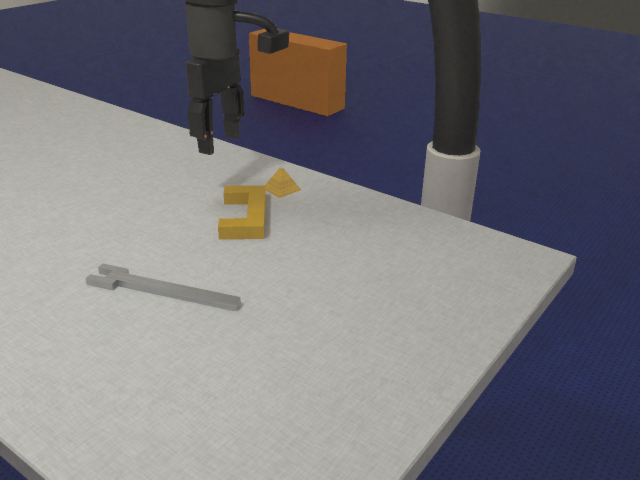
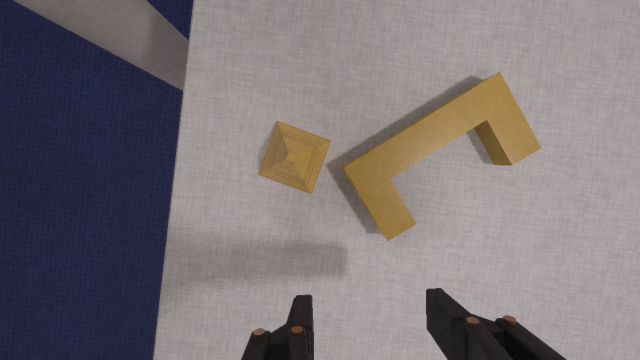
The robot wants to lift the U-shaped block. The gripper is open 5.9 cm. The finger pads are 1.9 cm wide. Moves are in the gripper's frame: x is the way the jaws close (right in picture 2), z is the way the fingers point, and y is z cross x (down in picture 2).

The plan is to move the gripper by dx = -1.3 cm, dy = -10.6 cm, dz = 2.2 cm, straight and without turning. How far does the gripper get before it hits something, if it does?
All the way

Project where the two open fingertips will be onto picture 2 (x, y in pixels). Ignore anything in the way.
(283, 114) and (386, 110)

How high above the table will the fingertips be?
5.0 cm
